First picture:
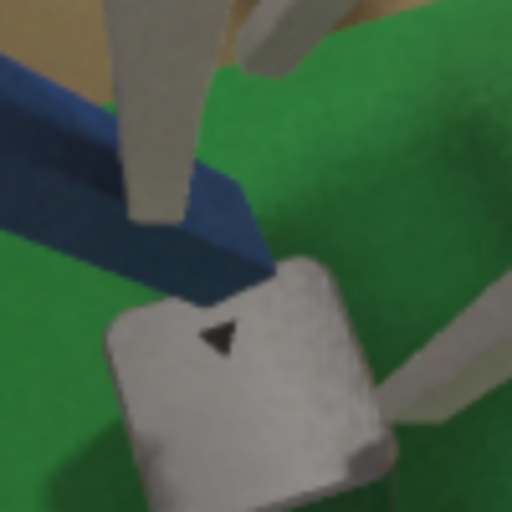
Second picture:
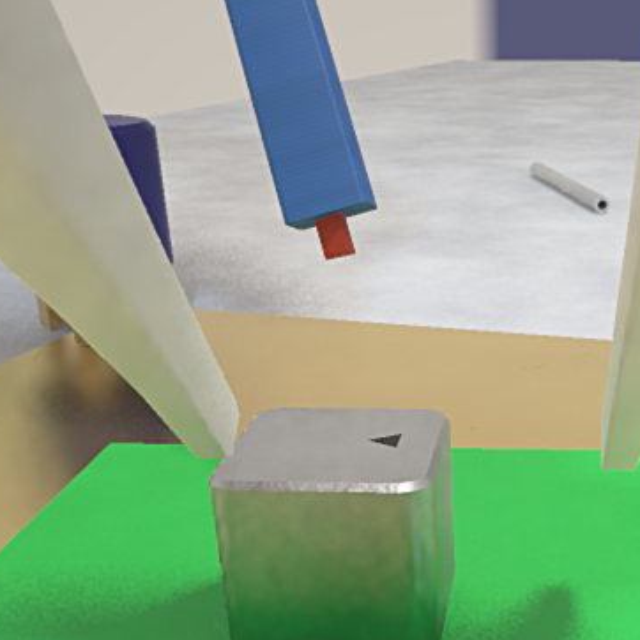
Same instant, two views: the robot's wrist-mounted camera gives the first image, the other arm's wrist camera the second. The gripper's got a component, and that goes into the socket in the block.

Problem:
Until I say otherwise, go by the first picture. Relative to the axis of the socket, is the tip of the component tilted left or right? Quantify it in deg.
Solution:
14° right

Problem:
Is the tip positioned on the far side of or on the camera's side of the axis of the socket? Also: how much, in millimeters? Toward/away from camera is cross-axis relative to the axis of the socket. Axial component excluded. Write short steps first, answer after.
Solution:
The first picture: tip at (233, 250), socket at (219, 337)
The second picture: tip at (343, 255), socket at (388, 440)
Let g be the gap along the axis, d the offset away from the first picture's camera, and s the offset to the right in the first picture
s ≈ 3.2 mm
In the first picture it looks 8.0 mm out along the axis: 0.43 g + 0.9 d - 0.02 s = 8.0
In the second picture it looks 23.2 mm out along the axis: 0.93 g - 0.11 d - 0.36 s = 23.2
Solving: g = 25.8 mm, d = -3.4 mm
=> 3.4 mm to the camera's side

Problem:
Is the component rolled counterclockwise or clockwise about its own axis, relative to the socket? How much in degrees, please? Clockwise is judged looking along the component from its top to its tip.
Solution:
Unclear from this view: probably between 9° clockwise and 20° counterclockwise. I'd look again from closer, or from another side.

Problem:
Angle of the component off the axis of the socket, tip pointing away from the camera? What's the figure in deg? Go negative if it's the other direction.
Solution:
18
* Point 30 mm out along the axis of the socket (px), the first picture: (190, 208)
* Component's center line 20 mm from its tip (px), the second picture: (298, 94)
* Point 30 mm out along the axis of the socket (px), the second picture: (375, 217)
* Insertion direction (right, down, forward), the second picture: [0.01, 0.91, 0.40]
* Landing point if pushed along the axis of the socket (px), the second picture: (357, 448)
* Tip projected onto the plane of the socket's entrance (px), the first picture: (253, 358)
